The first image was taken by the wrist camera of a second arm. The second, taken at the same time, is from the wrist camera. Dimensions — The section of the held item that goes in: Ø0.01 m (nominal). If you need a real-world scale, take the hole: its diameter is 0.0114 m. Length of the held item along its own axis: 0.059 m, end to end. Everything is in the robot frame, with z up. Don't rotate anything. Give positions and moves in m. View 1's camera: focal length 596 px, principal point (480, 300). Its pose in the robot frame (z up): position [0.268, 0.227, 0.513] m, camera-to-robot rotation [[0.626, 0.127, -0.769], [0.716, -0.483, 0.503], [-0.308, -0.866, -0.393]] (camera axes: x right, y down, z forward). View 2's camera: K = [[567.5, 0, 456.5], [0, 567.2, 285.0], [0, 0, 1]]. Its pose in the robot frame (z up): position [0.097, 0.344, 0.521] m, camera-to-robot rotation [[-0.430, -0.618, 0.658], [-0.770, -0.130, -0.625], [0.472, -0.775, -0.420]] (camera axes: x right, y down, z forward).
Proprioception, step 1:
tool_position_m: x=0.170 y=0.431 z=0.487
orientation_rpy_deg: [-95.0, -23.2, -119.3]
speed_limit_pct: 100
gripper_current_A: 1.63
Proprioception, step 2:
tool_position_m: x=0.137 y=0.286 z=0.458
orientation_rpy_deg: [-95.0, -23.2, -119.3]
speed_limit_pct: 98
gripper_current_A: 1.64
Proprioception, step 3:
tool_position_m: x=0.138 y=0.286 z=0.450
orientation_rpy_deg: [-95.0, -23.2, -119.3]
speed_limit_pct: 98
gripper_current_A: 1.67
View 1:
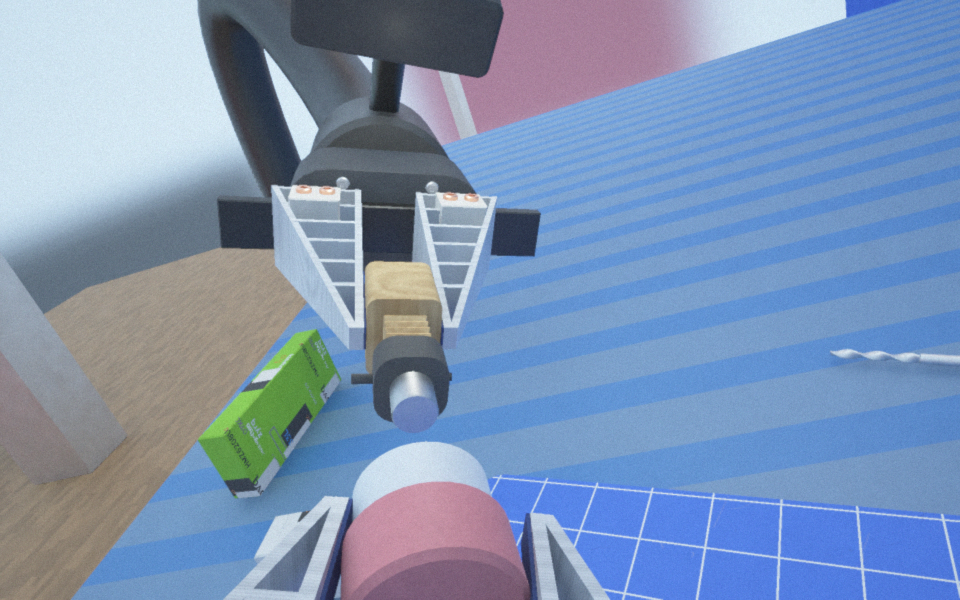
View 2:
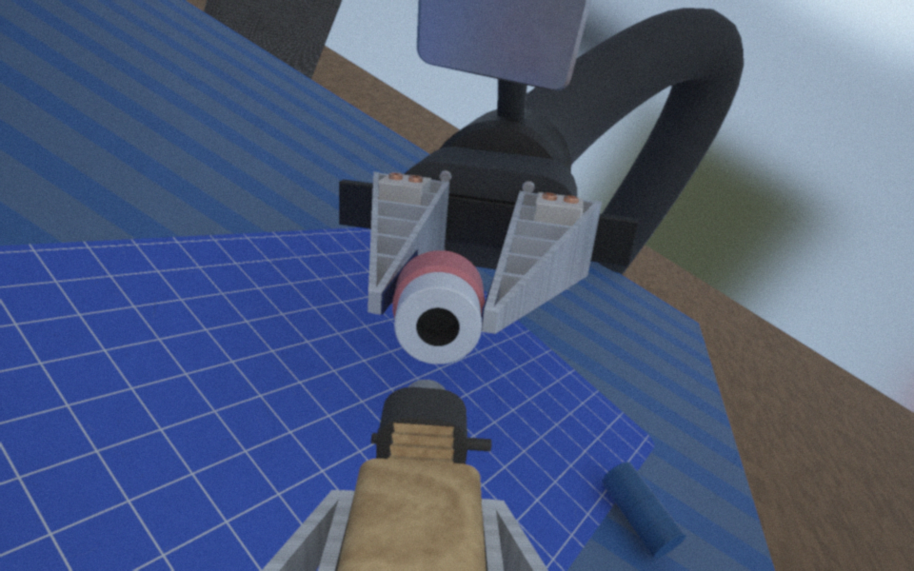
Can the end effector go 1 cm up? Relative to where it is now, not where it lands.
x=0.000 y=0.000 z=0.010
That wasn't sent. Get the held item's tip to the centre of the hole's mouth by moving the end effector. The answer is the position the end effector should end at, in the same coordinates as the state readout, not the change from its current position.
x=0.161 y=0.272 z=0.452
